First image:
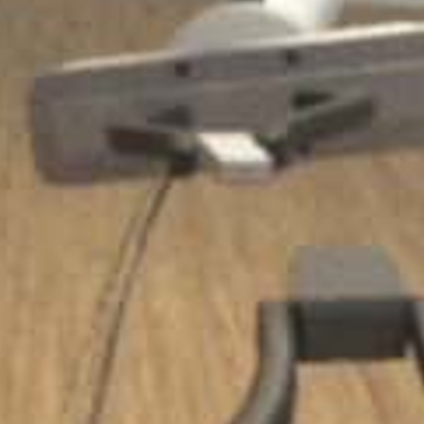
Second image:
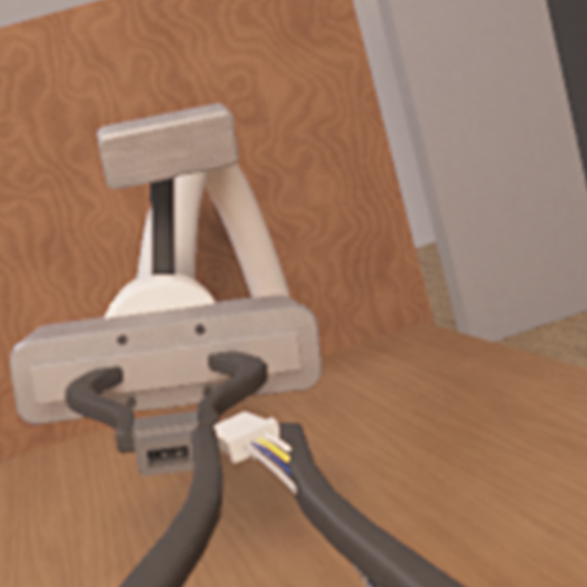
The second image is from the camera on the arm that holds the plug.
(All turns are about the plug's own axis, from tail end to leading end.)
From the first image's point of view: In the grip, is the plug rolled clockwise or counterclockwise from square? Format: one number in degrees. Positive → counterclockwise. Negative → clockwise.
-16
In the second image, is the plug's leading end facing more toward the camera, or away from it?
away
